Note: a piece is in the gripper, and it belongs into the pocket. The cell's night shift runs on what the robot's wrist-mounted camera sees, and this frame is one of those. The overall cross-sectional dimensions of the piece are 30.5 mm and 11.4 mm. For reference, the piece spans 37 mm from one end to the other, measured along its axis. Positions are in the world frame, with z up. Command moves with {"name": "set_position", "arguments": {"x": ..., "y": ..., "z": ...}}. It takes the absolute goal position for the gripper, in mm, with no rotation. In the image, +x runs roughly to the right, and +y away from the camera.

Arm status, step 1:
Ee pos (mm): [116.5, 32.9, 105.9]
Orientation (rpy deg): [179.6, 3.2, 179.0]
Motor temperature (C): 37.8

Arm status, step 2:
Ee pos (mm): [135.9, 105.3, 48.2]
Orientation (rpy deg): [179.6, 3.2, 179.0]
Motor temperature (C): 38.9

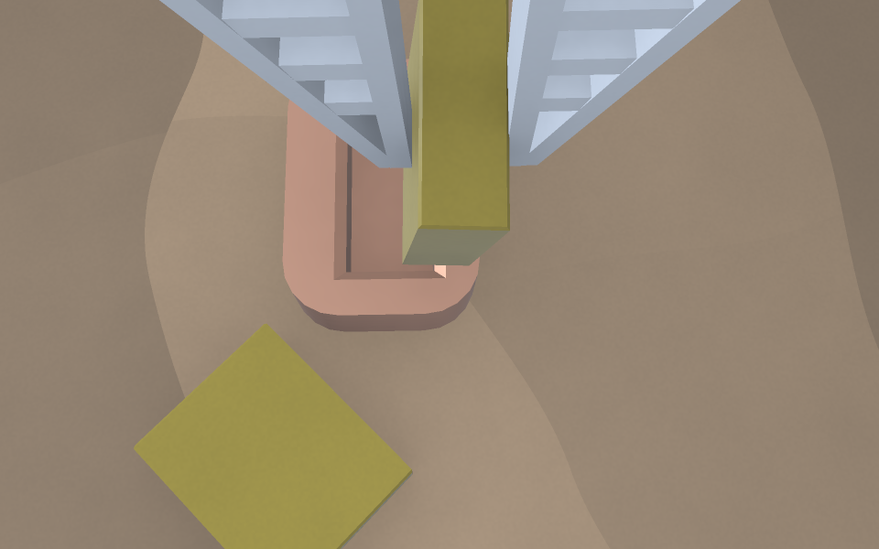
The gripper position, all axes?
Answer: [135.9, 105.3, 48.2]

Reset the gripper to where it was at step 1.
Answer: {"name": "set_position", "arguments": {"x": 116.5, "y": 32.9, "z": 105.9}}

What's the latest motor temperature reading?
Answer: 38.9 C

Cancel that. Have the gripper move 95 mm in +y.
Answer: {"name": "set_position", "arguments": {"x": 135.9, "y": 200.3, "z": 48.2}}

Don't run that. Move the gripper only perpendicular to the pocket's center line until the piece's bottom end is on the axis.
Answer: {"name": "set_position", "arguments": {"x": 127.5, "y": 109.5, "z": 48.2}}
